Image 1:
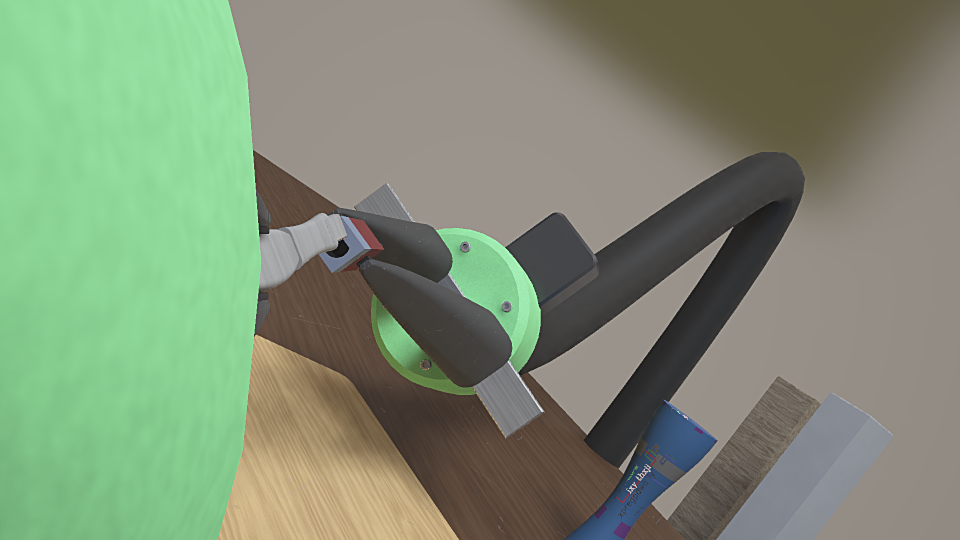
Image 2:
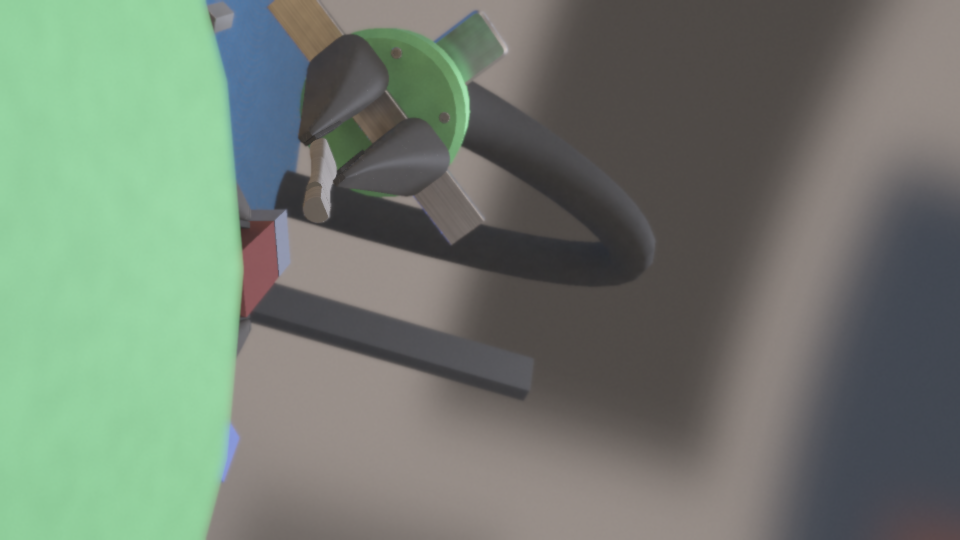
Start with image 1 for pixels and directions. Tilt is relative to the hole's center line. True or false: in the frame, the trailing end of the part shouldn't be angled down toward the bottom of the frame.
True

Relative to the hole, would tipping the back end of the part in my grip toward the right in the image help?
Yes

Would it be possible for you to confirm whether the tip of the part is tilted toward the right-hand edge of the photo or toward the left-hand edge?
It is tilted toward the right-hand edge.

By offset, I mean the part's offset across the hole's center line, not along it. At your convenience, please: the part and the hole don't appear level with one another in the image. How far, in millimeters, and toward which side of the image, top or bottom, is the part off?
Toward the top, 4.0 mm

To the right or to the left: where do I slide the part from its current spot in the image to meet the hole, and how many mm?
To the left, 5.7 mm

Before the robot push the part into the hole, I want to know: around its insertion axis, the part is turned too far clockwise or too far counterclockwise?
Too far clockwise

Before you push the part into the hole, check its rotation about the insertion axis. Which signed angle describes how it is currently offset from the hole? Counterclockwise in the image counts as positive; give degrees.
-17.1°
